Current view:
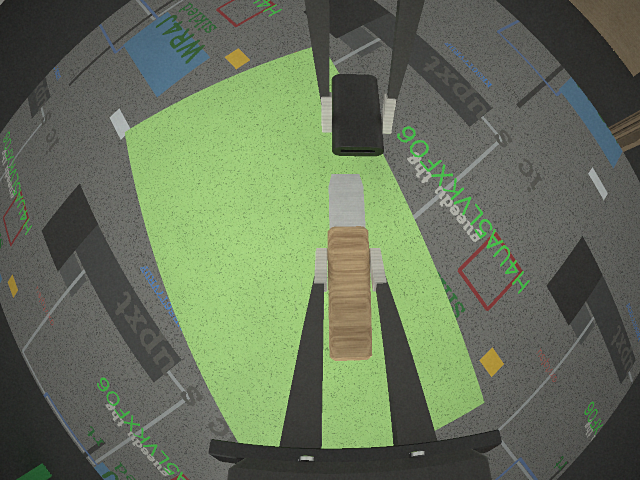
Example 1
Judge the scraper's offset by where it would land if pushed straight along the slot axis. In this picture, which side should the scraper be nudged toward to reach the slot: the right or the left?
It should be nudged toward the right.

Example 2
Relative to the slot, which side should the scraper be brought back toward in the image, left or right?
Right
